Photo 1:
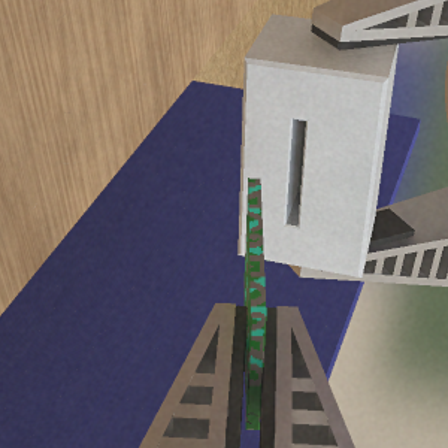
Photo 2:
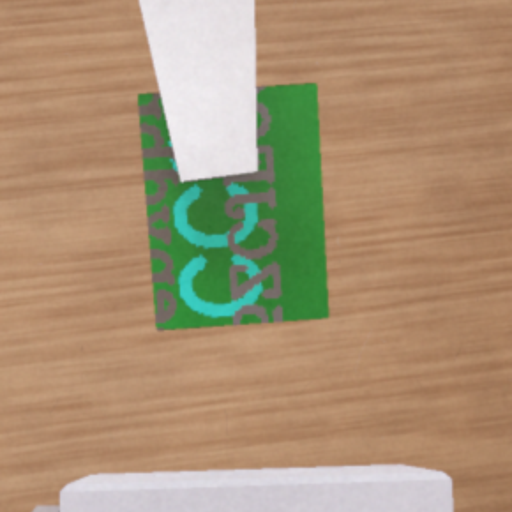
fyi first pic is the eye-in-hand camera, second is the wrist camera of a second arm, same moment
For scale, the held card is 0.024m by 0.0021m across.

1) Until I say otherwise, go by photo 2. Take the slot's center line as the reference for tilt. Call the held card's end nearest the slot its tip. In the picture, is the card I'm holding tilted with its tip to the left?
No
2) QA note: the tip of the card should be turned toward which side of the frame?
Left
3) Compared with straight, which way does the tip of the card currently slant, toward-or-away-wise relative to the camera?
Away from the camera
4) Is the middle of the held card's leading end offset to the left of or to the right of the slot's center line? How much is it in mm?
0 mm
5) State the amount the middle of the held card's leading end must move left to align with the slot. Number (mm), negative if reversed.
0
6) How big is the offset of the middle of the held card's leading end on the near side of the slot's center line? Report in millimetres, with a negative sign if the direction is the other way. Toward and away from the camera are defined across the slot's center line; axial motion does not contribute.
-4
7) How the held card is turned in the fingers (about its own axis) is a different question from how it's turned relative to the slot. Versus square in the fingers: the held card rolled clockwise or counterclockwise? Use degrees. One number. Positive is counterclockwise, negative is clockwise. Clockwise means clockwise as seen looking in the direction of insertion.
-0.1
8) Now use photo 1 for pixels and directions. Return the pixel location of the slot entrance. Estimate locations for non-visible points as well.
[295, 175]
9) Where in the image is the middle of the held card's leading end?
[251, 233]
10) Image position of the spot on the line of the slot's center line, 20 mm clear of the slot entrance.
[272, 235]
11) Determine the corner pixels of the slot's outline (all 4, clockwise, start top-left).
[292, 119], [305, 121], [297, 227], [285, 225]
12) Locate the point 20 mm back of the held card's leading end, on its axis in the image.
[254, 315]
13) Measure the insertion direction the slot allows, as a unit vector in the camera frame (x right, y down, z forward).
[0.24, -0.49, 0.84]
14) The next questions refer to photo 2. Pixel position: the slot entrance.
[248, 472]
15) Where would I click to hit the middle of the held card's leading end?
[242, 323]
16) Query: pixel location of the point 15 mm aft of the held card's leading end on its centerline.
[235, 215]
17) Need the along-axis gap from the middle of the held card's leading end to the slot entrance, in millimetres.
20
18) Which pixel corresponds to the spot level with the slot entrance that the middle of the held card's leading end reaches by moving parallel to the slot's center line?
[247, 471]
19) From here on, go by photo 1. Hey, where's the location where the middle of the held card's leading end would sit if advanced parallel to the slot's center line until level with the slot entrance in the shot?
[277, 173]
